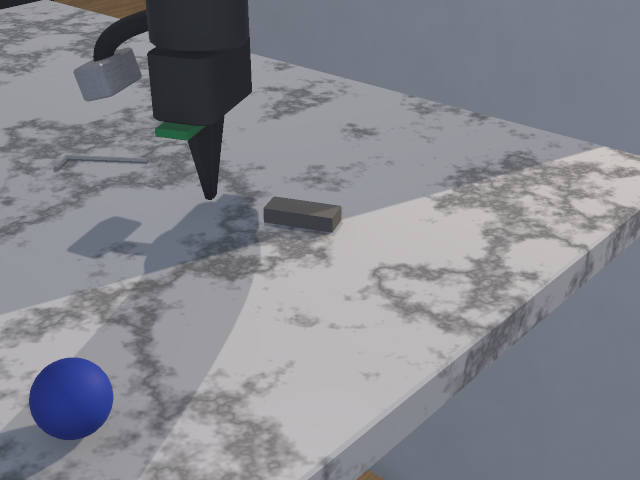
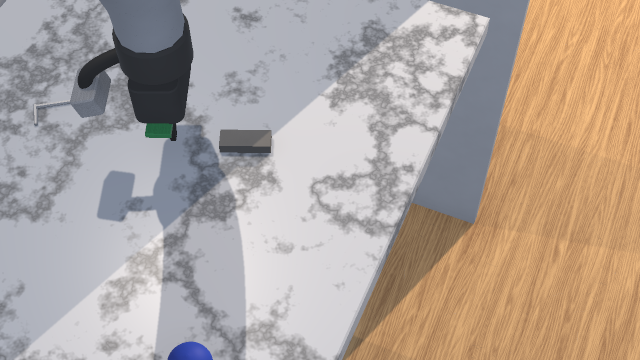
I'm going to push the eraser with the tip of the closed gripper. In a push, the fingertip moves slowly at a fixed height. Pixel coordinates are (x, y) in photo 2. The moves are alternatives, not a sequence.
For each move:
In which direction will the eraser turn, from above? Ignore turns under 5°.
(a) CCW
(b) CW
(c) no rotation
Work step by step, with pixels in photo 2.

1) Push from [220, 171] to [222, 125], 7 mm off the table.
Center of mass: [245, 141]
Looking along the push, its line passes 24 mm left of the center of mass.
Pushing on the left turns it clockwise.
Answer: b

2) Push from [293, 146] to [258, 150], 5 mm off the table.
Center of mass: [245, 141]
Looking along the push, its line passes 13 mm left of the center of mass.
Pushing on the left turns it clockwise.
Answer: b
